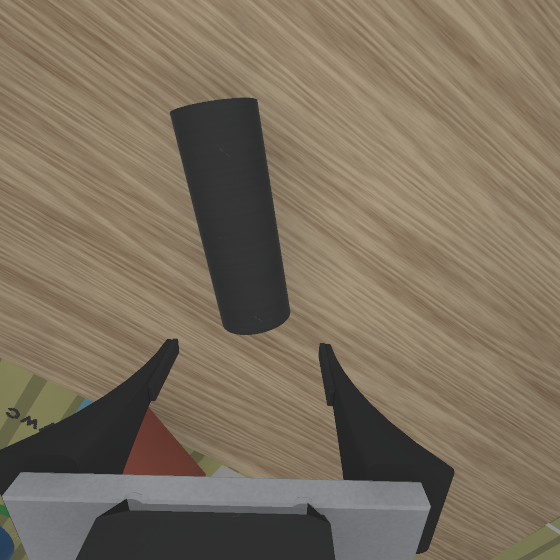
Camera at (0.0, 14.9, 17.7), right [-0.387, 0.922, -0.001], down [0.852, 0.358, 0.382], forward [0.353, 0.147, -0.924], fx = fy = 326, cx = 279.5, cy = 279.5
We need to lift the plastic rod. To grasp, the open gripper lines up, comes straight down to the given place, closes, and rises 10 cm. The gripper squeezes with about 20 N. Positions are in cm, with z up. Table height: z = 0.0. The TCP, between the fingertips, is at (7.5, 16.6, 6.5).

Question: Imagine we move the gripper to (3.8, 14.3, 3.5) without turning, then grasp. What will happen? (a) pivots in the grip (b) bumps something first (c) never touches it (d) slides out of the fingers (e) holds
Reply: d

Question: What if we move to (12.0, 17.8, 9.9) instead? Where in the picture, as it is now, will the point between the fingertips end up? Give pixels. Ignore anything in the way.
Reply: (226, 507)

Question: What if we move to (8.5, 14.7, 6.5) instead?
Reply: (196, 351)

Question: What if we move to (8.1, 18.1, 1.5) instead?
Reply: (277, 313)
